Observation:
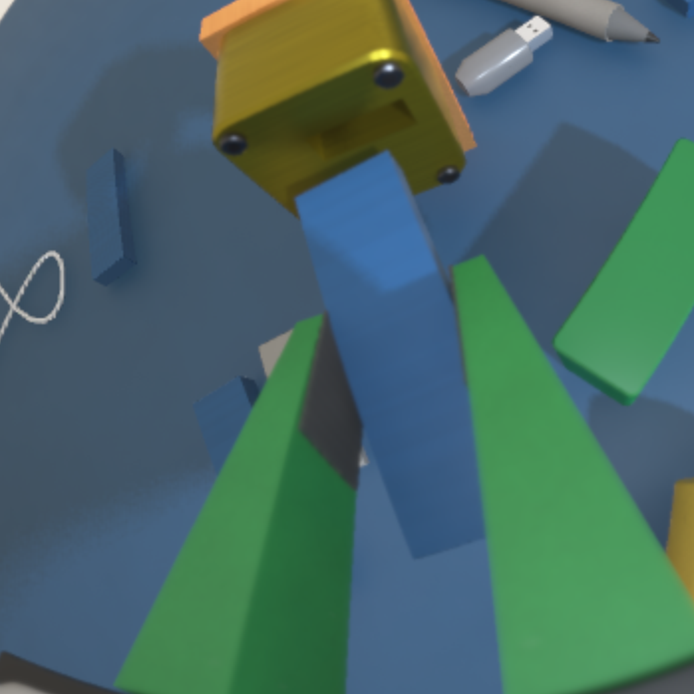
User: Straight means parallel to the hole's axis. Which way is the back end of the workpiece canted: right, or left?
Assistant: It's canted right.
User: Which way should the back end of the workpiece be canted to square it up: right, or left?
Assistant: It should be canted left.
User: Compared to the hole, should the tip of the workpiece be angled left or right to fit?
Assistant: Right.
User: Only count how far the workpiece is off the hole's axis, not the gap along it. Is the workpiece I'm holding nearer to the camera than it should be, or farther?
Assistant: It's farther than it should be.
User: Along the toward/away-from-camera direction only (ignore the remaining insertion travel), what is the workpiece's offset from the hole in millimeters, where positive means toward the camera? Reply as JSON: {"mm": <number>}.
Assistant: {"mm": -6.8}
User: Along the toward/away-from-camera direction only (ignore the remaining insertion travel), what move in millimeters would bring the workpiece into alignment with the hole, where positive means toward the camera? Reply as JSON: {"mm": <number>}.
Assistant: {"mm": 6.8}
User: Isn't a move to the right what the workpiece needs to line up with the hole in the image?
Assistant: Yes
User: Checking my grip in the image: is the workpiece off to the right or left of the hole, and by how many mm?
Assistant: Left, 4.6 mm
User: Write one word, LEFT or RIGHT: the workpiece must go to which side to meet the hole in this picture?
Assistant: RIGHT
